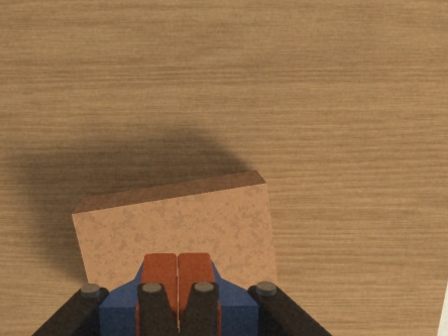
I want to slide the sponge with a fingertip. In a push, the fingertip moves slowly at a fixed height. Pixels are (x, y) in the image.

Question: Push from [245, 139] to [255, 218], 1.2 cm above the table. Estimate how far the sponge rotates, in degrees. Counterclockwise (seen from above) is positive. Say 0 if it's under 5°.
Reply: -27
